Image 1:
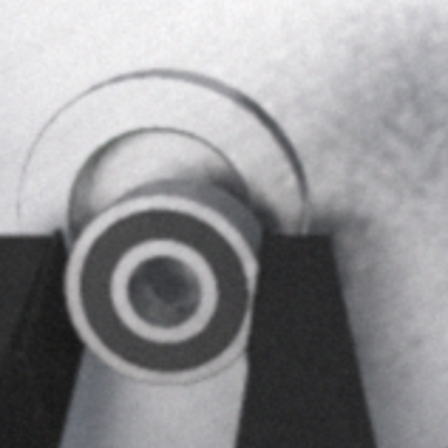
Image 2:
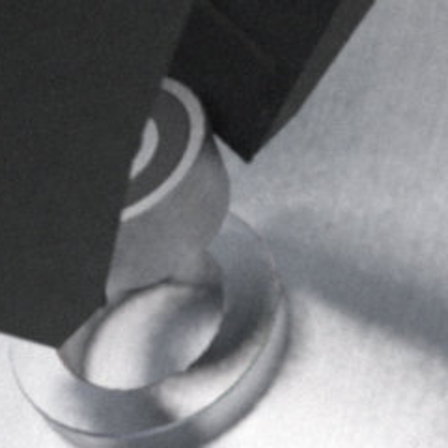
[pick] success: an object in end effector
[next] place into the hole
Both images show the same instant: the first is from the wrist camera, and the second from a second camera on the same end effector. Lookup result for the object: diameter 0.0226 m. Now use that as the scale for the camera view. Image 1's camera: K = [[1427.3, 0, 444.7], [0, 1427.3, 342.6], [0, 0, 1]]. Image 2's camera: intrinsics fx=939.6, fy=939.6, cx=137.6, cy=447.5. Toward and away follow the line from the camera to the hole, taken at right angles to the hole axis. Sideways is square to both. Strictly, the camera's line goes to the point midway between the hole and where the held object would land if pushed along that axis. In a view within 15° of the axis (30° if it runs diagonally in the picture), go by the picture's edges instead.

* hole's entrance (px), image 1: [161, 220]
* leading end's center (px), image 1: [179, 271]
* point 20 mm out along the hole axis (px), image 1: [129, 260]
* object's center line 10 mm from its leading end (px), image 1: [164, 291]
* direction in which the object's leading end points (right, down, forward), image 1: [0.00, -0.28, 0.96]
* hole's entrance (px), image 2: [137, 309]
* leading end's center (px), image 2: [137, 211]
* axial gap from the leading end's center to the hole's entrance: 16.2 mm
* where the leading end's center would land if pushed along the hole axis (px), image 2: [175, 291]
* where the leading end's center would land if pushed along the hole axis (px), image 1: [201, 238]
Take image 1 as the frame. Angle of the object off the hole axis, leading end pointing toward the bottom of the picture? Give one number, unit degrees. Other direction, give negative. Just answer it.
2
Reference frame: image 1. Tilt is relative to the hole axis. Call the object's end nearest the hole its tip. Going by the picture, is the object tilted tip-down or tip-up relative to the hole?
tip-down
